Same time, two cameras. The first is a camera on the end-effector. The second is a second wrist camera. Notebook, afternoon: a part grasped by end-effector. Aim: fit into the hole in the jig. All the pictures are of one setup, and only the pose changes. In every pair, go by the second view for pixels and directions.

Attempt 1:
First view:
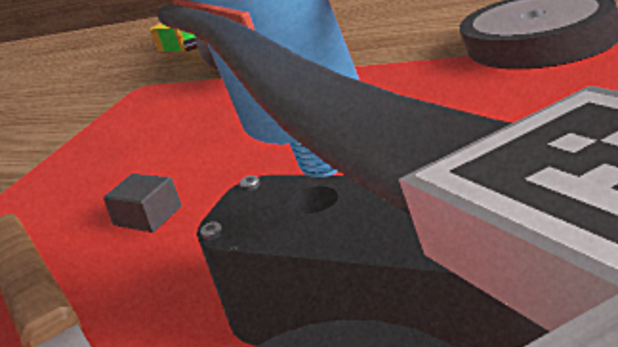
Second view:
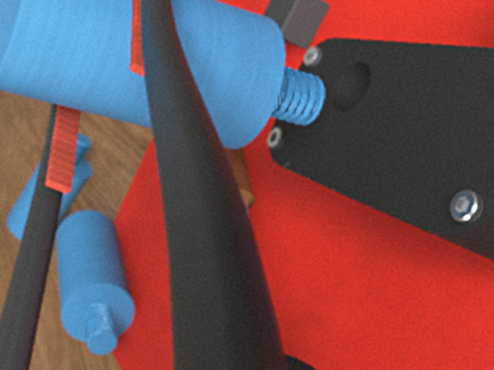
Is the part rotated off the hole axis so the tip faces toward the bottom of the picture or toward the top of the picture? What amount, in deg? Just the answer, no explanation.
9° up
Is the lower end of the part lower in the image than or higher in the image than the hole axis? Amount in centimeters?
0.61 cm lower
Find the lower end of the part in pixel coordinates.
[309, 100]
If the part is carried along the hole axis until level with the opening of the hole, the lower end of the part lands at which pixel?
[363, 127]
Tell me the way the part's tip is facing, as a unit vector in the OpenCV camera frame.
[0.91, 0.25, 0.32]

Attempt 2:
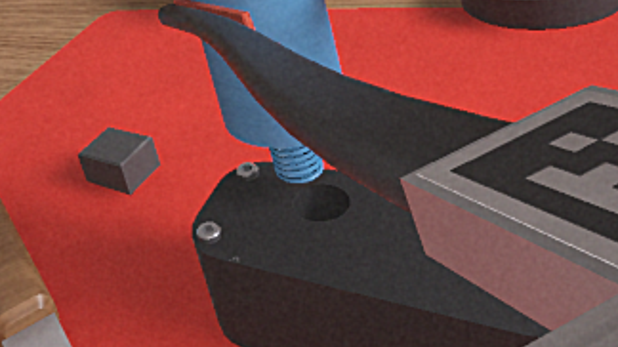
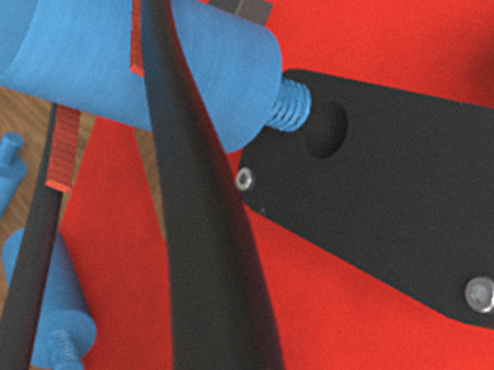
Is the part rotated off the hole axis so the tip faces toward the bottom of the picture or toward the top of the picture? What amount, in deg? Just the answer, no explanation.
0°
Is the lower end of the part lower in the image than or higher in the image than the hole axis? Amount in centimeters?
0.20 cm higher
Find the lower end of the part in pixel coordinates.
[294, 107]
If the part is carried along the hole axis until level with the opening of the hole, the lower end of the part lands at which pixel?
[316, 115]
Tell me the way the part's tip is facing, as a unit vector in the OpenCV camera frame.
[0.86, 0.29, 0.42]
